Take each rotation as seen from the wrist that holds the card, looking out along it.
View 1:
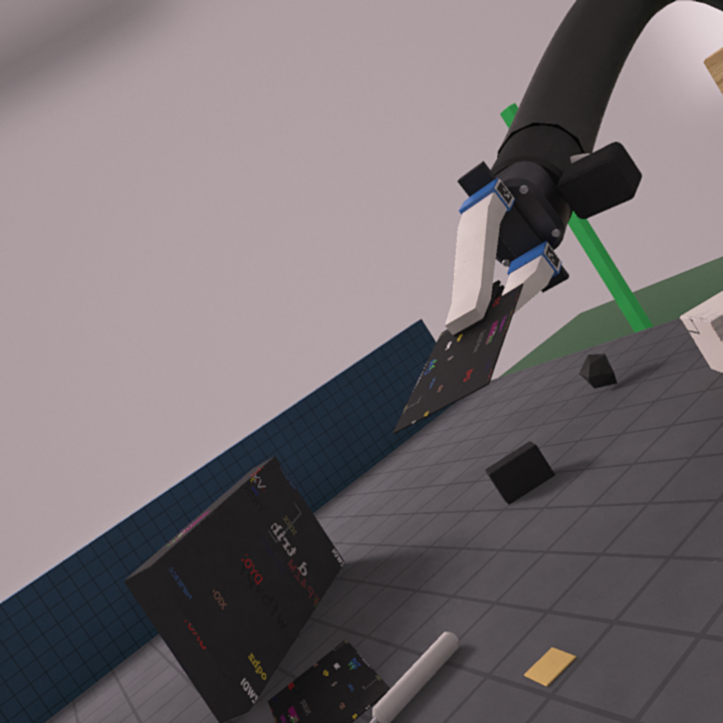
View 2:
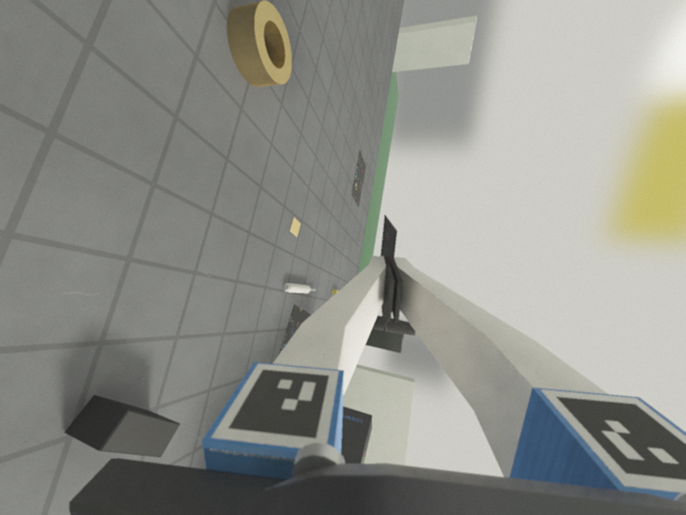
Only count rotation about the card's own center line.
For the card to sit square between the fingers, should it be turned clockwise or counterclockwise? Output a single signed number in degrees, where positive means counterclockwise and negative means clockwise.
2

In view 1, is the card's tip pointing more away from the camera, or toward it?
toward

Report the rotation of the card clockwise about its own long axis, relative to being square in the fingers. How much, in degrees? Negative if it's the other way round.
2
